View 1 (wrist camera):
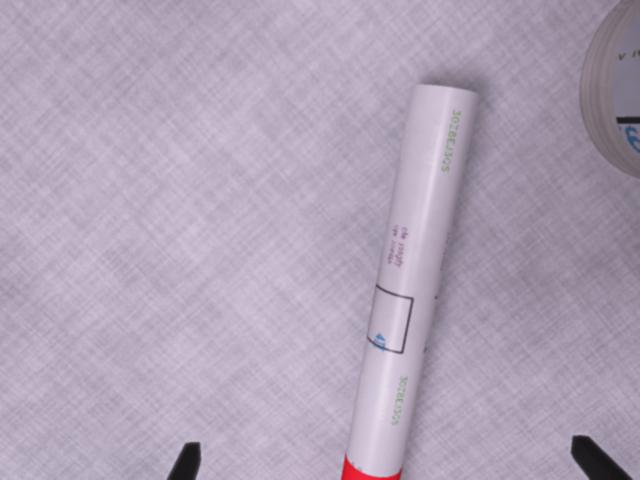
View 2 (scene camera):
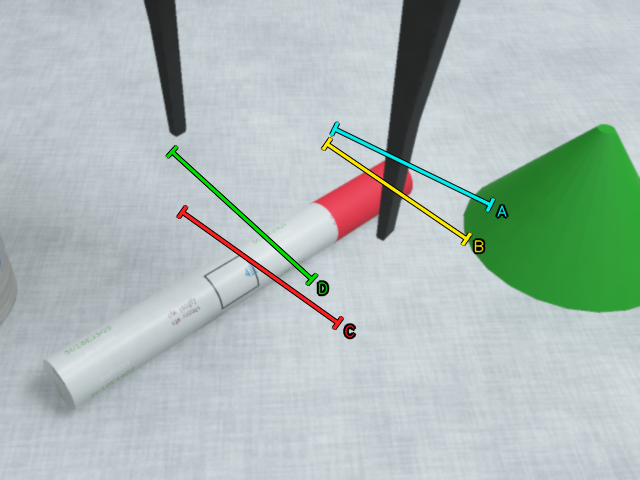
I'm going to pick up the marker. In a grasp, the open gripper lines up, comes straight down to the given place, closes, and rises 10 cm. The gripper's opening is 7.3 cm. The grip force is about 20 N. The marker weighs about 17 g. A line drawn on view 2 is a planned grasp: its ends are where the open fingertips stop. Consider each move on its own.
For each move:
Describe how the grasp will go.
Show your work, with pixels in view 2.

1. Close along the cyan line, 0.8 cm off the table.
Open fingertips: (334, 128) and (490, 204)
Way in: a finger hits the cone at (501, 191).
Answer: A finger hits the cone on the way in.

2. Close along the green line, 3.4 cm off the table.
Open fingertips: (172, 151) and (311, 279)
Way in: clear.
Between the pads: nothing. They close 1.8 cm short of it.
Answer: The fingers miss it, and close on air.
